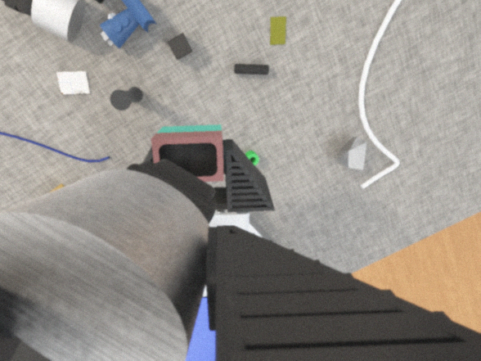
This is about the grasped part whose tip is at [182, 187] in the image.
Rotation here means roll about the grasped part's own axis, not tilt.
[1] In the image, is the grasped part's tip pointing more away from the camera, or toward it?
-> away

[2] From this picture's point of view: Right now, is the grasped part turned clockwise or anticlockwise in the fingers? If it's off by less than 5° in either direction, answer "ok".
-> clockwise

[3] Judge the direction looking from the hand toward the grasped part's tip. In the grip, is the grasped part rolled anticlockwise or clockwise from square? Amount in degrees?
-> clockwise, 32°

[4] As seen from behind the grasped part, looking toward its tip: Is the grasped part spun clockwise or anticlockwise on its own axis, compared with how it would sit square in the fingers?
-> clockwise

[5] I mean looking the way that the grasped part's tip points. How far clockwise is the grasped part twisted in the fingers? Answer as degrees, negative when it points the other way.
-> 32
